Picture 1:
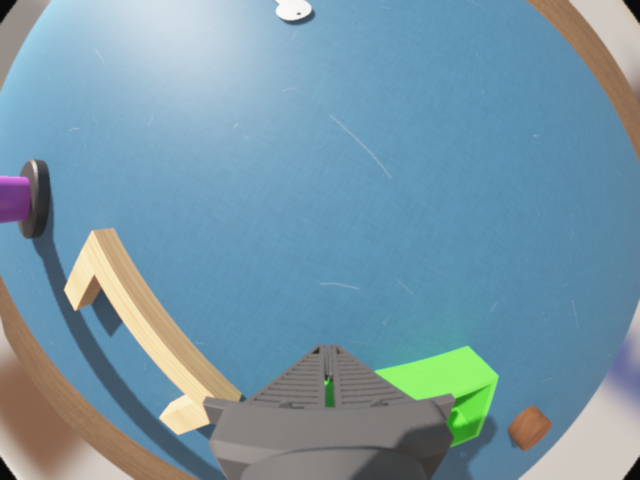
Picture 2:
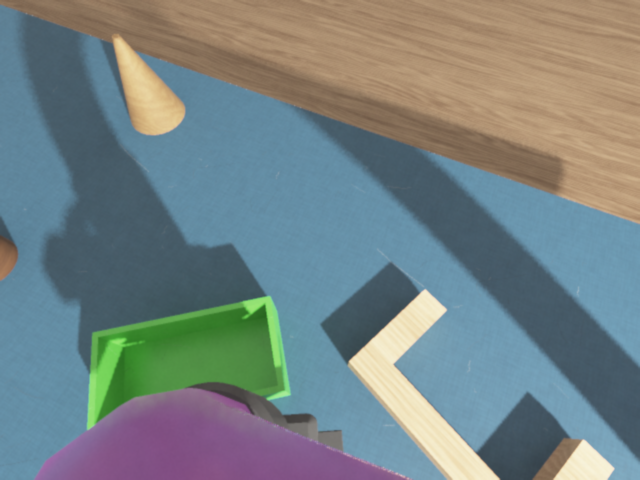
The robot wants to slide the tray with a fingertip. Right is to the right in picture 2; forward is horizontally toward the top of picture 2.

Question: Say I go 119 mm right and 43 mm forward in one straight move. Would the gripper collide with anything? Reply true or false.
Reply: true
